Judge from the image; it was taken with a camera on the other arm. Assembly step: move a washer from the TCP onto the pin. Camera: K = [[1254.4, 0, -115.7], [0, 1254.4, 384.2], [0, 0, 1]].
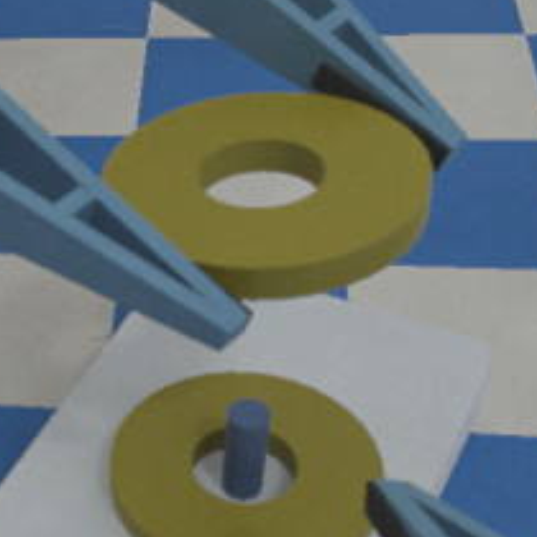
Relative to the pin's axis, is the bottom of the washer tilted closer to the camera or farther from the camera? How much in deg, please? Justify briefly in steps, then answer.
If it were straight, the washer would be seen about 53° from end-on
It's seen about 56° from end-on
Its upper end leans 56 - 53 = 3° farther from the camera, so its bottom points closer to the camera
Final answer: 3 degrees closer

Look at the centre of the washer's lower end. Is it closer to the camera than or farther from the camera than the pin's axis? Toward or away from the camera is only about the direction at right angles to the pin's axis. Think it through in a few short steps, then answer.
Bottom at (260, 205), pin at (249, 413)
Gap along the axis ≈ 38.7 mm
Pushed straight on, it lands at (241, 393)
Its miss has a component of 19.2 px farther from the camera
Scale that way ≈ 4.32 px/mm
Offset = 19.2 / 4.32 = 4.4 mm
Final answer: farther

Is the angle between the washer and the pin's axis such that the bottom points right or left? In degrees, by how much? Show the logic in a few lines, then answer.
Bottom at (260, 205)
10 mm back along its center line: (260, 145)
If it were straight, that would be at (265, 147)
The difference has a component of 5.0 px left
At about 7.47 px/mm, that's 5.0 / 7.47 = 0.7 mm
Its upper end leans asin(0.7 / 10) = 4° that way, so its bottom points right
Final answer: 4 degrees right
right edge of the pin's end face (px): (271, 415)
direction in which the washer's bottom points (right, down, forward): [0.18, 0.74, 0.65]
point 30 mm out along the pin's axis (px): (264, 272)
